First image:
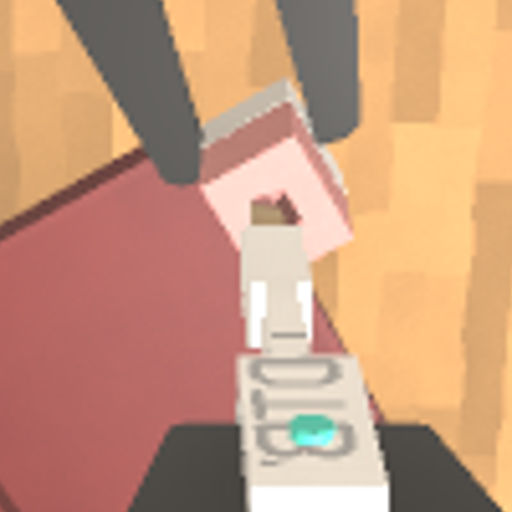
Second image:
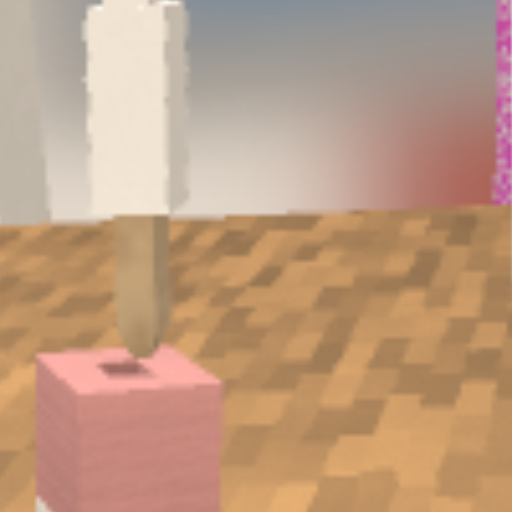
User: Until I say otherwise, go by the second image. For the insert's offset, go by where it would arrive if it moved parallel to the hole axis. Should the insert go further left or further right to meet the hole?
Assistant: left

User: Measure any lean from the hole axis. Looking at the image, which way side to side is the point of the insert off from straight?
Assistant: Right

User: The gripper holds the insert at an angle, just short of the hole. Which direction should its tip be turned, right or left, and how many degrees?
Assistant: Left, 2 degrees

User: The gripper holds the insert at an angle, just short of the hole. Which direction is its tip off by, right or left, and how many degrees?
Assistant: Right, 2 degrees
